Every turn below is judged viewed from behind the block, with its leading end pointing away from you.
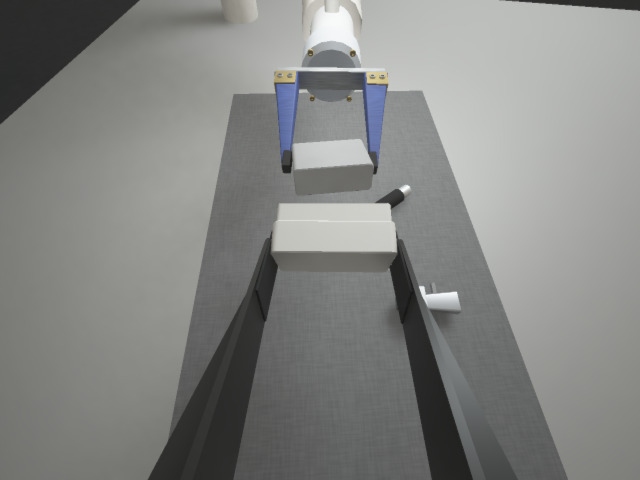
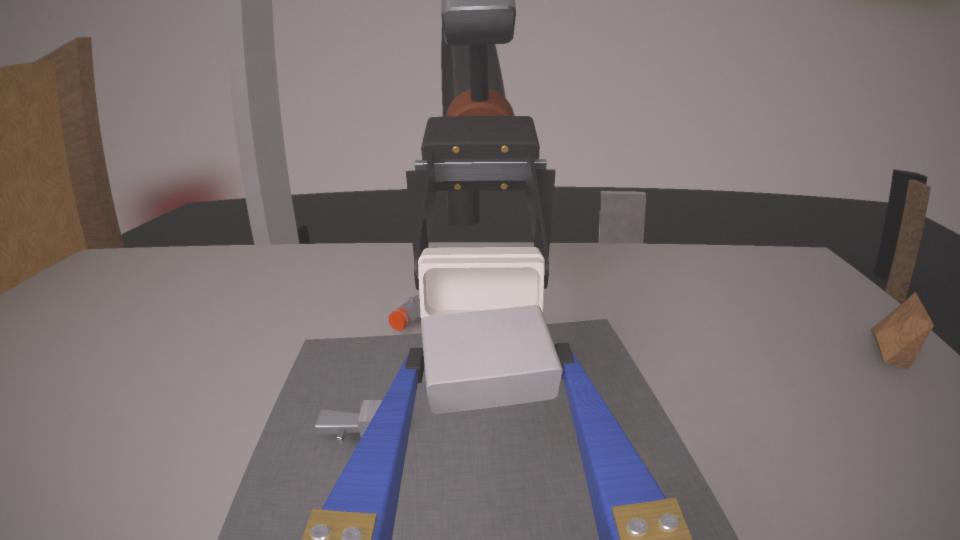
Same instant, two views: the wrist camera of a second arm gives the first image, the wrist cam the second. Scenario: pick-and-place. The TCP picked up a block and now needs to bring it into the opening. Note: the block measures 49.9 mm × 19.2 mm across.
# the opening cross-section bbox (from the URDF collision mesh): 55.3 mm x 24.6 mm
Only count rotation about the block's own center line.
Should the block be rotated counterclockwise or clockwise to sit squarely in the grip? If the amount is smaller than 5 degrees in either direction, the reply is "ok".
ok
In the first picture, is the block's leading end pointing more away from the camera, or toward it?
Toward
